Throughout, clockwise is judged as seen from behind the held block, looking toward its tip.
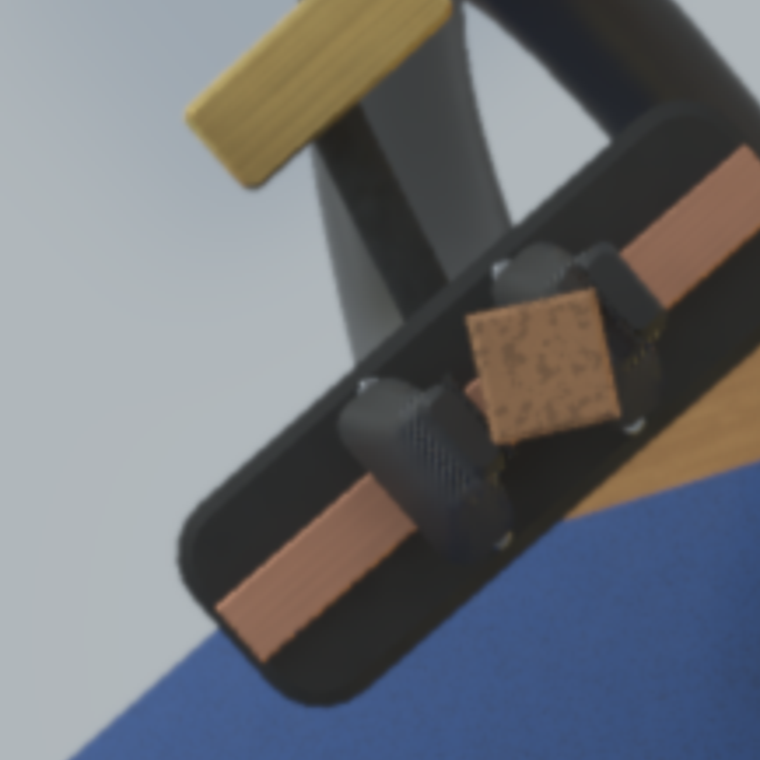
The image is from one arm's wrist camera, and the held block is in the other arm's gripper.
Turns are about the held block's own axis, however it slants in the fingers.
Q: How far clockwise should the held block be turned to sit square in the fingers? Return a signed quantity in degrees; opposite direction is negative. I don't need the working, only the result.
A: 29
